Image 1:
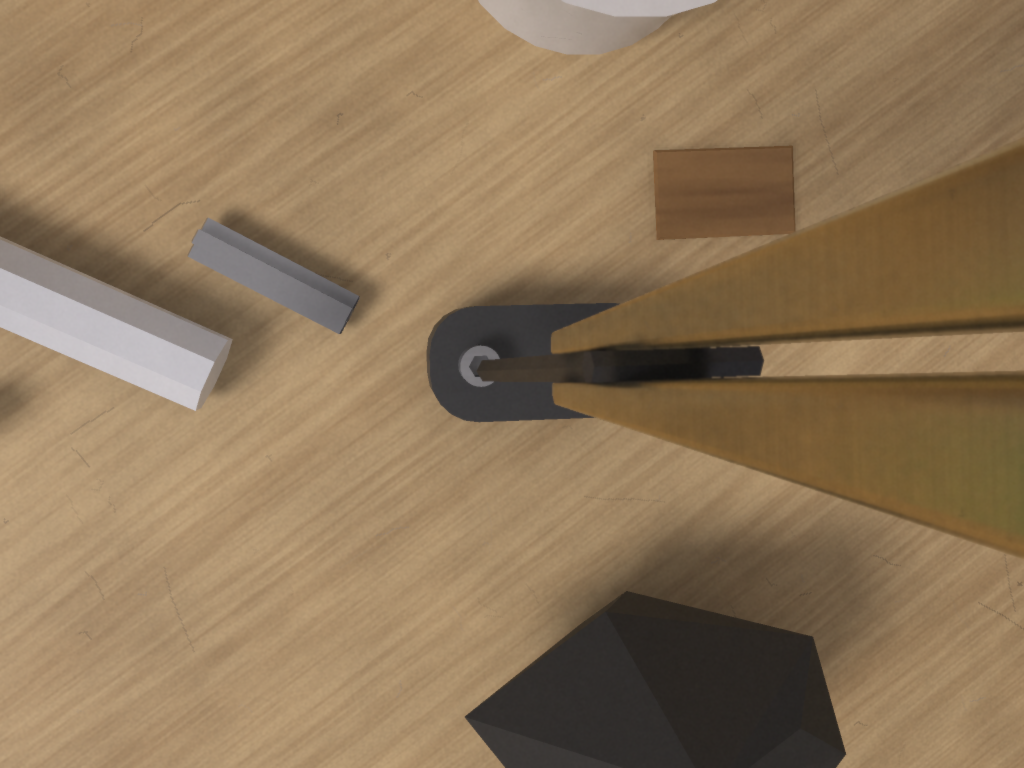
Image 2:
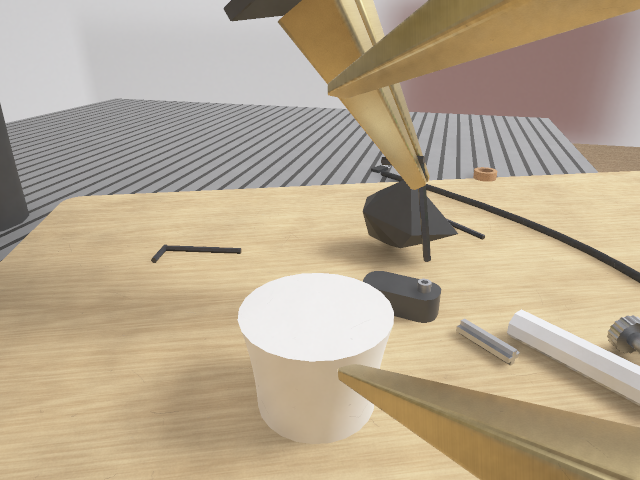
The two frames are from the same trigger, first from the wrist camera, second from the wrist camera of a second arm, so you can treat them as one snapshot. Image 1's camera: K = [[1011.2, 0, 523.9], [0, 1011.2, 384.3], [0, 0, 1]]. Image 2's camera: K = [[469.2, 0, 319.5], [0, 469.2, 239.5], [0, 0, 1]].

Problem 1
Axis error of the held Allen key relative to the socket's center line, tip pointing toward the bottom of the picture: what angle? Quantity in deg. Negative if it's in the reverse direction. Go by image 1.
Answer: 3.6
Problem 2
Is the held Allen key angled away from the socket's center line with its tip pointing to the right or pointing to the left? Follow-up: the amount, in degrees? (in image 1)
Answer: 8.3° left
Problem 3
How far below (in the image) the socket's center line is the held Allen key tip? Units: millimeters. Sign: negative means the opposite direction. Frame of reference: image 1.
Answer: 0
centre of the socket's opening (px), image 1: x=480, y=366
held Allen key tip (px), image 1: x=488, y=370
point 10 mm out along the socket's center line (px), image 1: x=486, y=369
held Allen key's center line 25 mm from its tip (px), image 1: x=527, y=369
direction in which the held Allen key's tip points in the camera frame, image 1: [-0.28, 0.00, 0.96]
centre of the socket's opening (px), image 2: x=424, y=282
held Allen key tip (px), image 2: x=427, y=260
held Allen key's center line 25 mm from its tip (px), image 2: x=424, y=219
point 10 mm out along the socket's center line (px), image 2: x=426, y=266
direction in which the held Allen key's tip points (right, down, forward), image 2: [0.16, 0.90, 0.41]
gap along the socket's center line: 14 mm
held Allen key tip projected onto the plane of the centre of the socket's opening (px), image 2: x=424, y=282
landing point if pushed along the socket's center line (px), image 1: x=480, y=366
